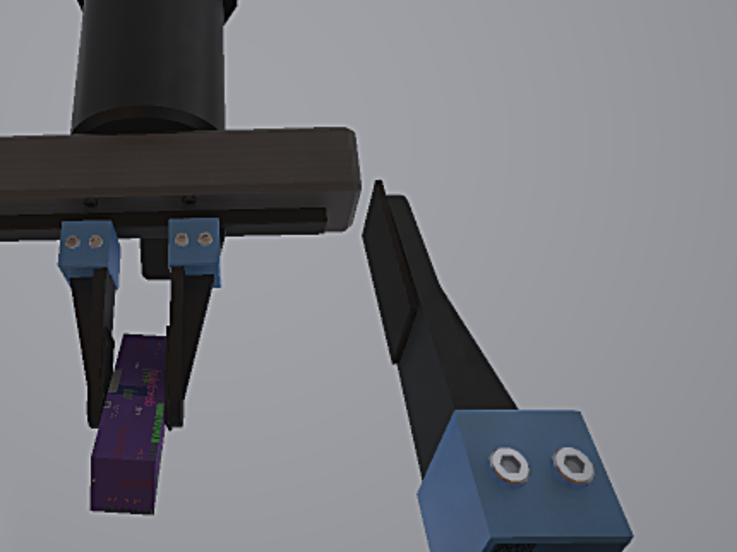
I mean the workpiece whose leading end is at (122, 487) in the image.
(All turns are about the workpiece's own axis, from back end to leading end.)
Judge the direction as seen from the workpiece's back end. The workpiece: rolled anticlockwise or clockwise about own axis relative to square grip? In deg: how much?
anticlockwise, 5 degrees
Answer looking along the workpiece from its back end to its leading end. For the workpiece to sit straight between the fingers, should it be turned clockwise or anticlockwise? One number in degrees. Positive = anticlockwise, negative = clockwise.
-5
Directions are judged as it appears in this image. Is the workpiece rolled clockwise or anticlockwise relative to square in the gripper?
clockwise
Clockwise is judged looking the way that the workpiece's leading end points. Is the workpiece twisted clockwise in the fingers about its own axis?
no
